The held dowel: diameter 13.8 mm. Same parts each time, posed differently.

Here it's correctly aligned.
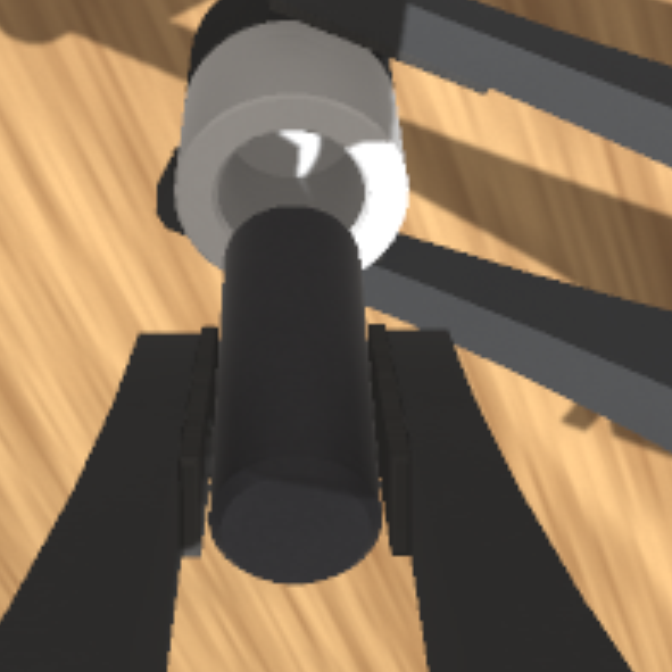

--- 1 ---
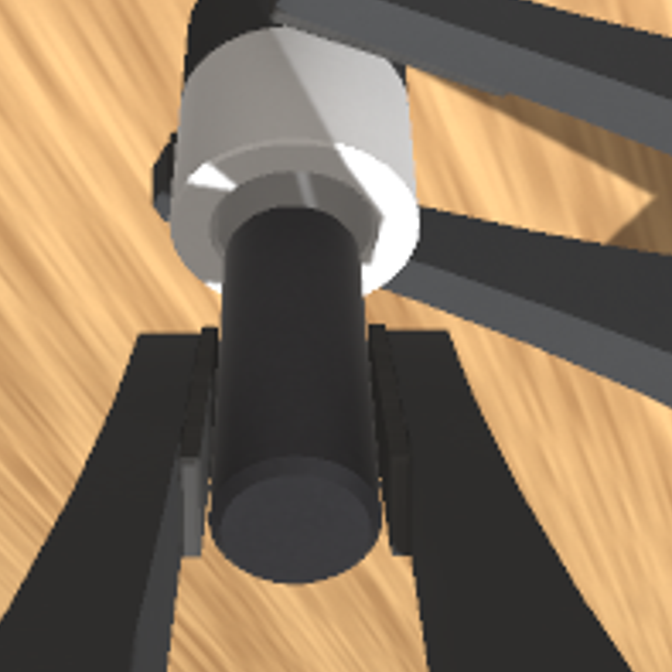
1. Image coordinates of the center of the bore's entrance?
(294, 231)

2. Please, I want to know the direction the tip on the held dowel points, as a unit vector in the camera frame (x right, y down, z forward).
[-0.01, -0.46, 0.89]

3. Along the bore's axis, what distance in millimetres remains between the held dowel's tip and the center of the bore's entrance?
1.7 mm

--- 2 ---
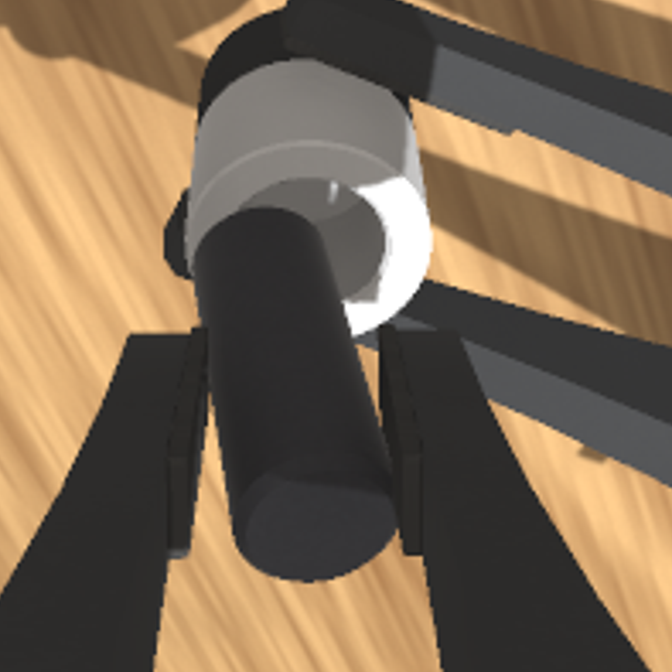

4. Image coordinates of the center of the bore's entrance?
(308, 248)

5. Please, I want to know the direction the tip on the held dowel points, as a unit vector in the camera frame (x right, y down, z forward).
[-0.16, -0.45, 0.88]

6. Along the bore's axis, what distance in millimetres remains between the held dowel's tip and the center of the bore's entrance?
1.8 mm

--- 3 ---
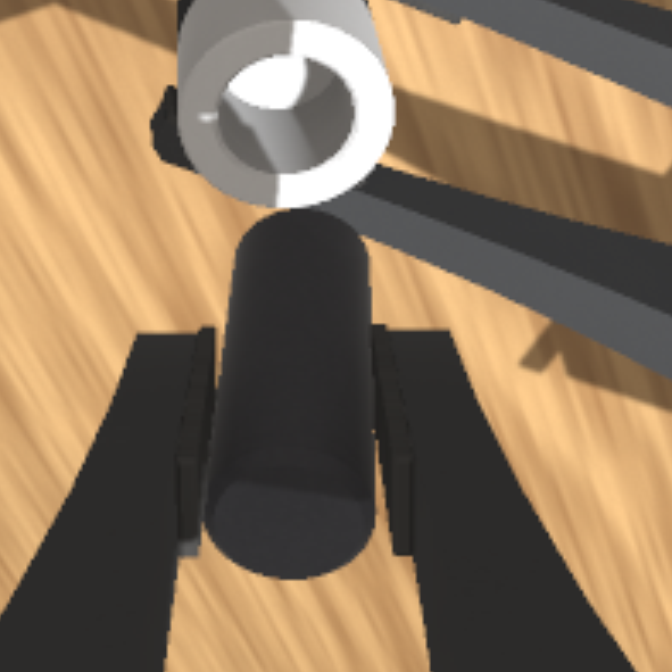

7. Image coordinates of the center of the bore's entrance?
(286, 118)

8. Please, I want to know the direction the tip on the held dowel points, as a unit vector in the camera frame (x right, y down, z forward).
[0.03, -0.43, 0.90]

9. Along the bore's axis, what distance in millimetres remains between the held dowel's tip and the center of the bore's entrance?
24.9 mm

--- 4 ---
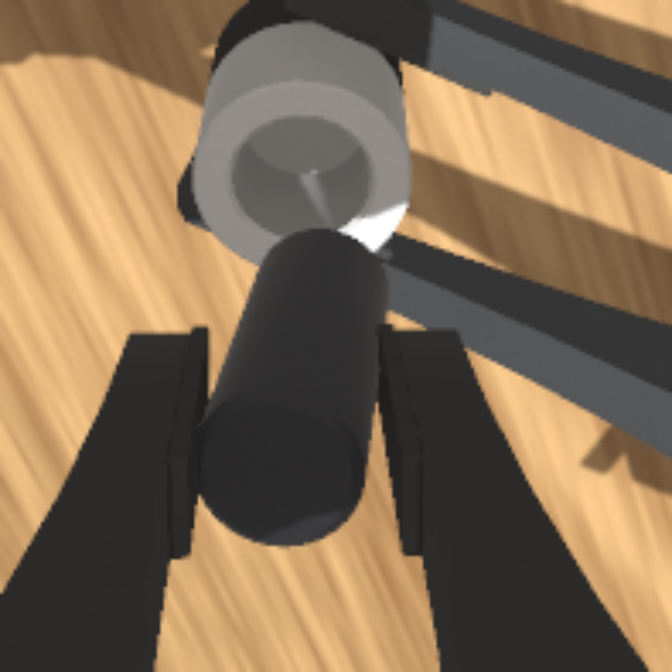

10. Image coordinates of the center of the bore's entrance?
(301, 182)

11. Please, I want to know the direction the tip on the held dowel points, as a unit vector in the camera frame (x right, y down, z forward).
[0.12, -0.23, 0.97]

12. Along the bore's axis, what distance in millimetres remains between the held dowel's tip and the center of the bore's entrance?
20.0 mm

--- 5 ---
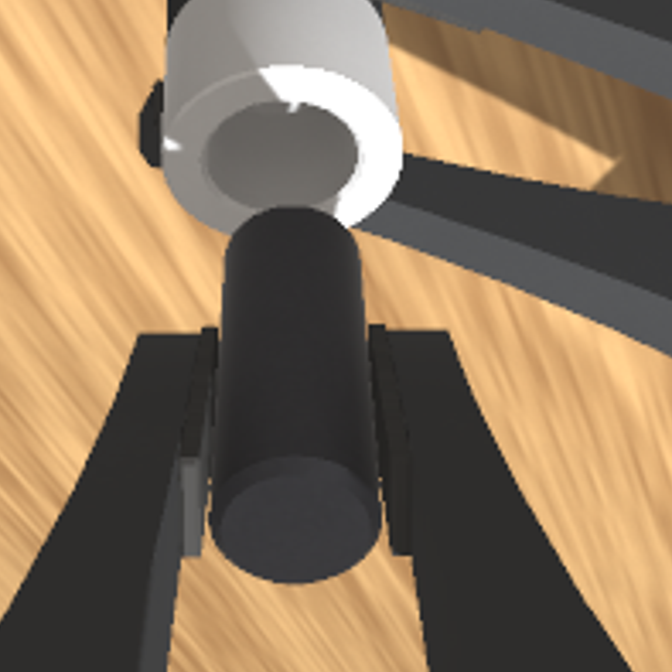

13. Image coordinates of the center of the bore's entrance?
(282, 162)

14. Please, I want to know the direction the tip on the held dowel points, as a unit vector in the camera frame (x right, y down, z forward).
[-0.01, -0.46, 0.89]

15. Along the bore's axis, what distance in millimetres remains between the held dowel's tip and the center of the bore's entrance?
9.3 mm
